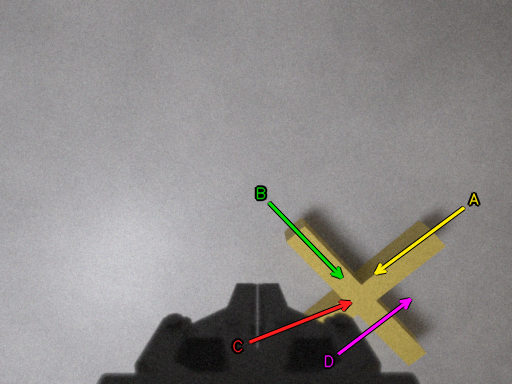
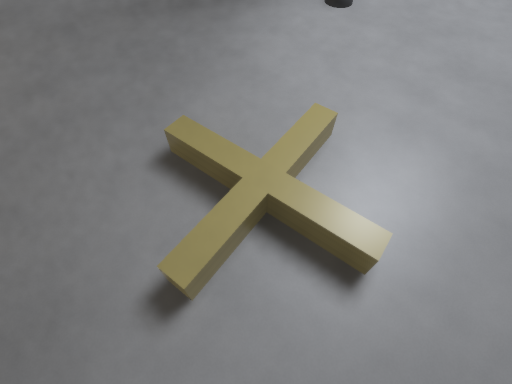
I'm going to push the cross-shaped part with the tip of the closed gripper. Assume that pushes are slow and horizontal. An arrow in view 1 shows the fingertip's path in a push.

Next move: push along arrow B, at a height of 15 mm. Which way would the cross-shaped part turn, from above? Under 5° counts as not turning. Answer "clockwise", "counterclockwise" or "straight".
straight
